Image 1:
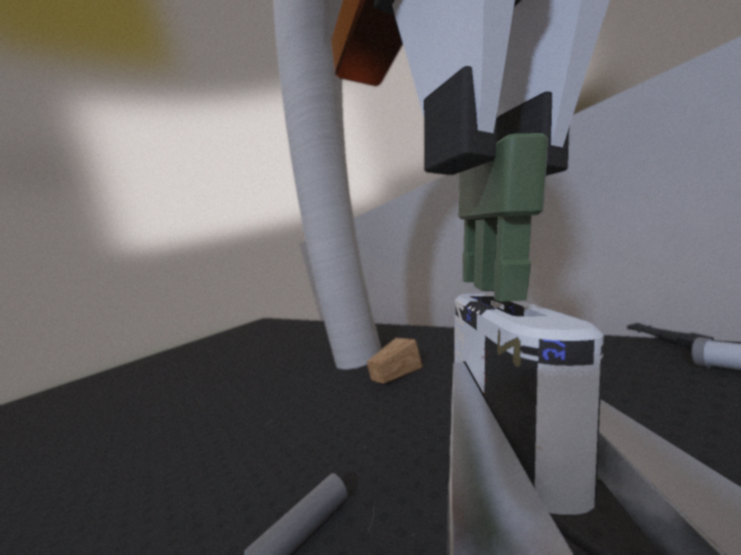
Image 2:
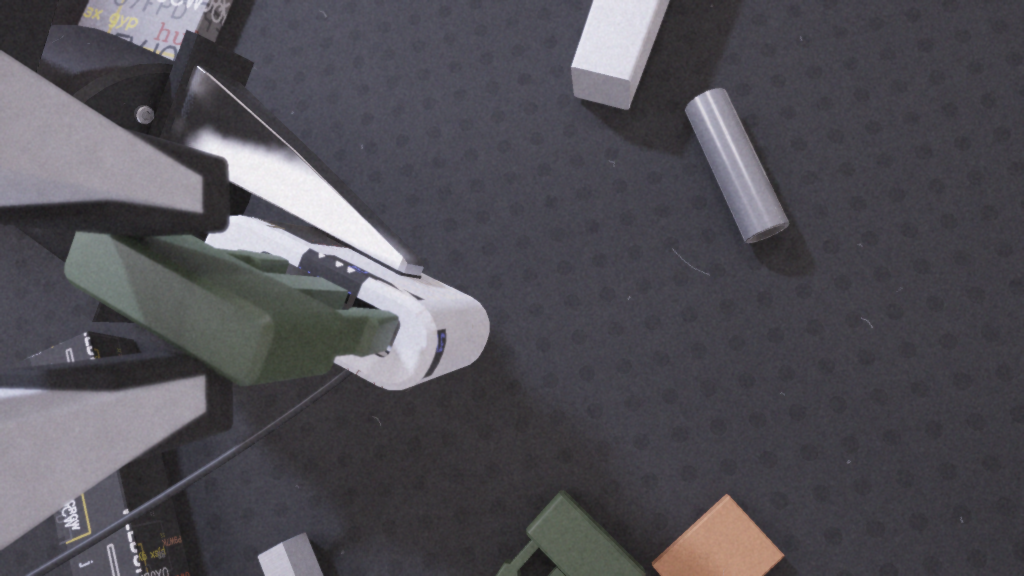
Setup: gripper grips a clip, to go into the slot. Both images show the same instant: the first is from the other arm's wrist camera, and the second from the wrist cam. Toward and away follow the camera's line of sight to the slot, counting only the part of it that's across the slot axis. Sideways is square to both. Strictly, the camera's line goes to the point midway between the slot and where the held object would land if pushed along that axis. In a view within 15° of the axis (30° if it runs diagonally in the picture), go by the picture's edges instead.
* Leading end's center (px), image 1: (489, 289)
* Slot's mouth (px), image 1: (501, 304)
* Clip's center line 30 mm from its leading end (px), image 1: (493, 188)
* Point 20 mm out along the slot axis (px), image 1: (502, 236)
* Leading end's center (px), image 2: (329, 301)
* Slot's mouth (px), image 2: (321, 302)
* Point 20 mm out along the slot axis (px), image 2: (259, 305)
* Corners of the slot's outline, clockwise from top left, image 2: (260, 248), (403, 320), (386, 360), (245, 286)
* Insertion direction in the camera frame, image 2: [0.25, 0.00, 0.97]
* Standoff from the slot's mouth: 4.1 mm
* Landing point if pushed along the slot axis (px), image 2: (340, 301)
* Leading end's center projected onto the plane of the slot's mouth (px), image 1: (489, 302)

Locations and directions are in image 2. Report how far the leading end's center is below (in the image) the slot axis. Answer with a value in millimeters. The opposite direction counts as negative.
-0.1

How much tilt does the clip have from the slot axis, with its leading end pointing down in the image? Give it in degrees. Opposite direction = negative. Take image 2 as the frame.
2

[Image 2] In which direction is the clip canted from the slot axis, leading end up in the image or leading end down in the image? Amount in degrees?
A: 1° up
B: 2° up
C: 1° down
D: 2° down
D

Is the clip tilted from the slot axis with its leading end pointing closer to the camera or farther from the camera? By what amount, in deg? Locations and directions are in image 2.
Closer, 4°

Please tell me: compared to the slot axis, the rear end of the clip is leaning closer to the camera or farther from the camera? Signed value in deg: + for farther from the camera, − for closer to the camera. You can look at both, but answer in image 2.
4

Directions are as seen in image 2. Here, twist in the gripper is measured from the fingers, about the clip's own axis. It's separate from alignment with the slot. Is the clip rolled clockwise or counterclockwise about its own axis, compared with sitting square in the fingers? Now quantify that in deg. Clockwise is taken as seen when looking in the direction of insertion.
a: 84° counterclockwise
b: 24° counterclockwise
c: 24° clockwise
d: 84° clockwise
c

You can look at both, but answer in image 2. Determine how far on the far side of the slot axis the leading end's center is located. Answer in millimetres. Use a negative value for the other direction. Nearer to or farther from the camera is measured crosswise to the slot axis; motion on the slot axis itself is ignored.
-4.2

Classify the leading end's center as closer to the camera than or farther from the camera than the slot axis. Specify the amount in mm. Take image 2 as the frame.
Closer, 4.2 mm

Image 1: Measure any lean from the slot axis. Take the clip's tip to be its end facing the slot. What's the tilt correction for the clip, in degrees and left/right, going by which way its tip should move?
2° right

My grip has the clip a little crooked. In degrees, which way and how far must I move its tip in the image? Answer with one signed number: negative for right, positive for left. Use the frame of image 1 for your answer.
-2°

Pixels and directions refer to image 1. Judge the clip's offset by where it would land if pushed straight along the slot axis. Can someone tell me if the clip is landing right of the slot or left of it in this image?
It's landing left of it.
